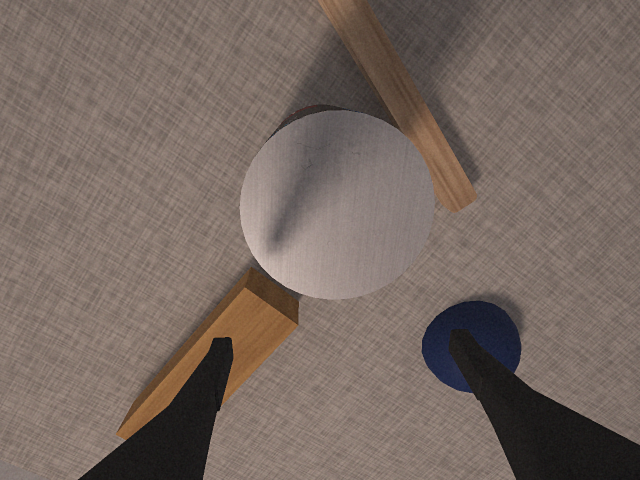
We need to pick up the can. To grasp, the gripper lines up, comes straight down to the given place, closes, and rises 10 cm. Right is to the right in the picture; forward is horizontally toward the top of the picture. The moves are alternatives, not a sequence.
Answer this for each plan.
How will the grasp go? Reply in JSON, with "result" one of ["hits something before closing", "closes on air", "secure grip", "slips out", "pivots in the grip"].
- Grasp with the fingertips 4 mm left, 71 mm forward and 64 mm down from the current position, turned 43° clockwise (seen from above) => {"result": "hits something before closing"}
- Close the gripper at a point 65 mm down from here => {"result": "slips out"}
